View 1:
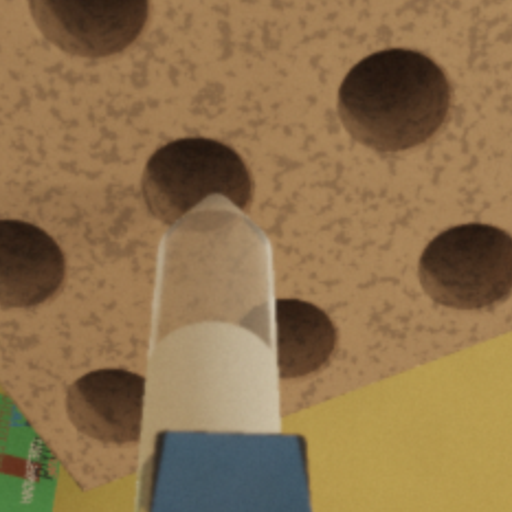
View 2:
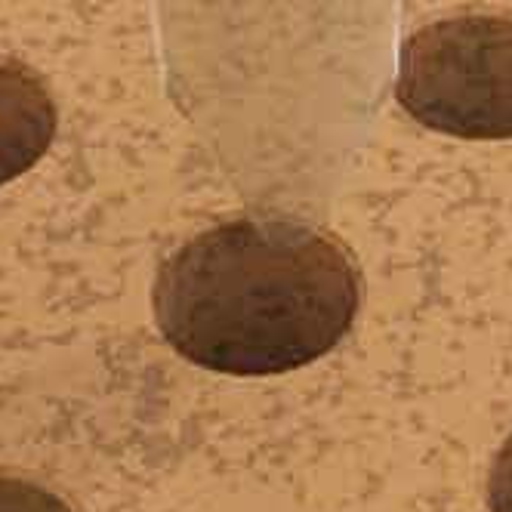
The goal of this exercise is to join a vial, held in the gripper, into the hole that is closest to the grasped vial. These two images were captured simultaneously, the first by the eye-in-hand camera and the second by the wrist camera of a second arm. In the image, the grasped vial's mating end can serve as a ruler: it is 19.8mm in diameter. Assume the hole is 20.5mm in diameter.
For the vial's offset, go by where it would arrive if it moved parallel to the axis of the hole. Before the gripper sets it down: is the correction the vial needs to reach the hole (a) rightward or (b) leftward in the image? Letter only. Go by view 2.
b
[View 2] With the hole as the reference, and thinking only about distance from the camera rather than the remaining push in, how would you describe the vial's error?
Further from the camera than the target
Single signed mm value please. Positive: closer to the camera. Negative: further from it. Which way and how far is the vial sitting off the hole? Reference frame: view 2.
-1.4
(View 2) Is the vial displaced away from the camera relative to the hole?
Yes
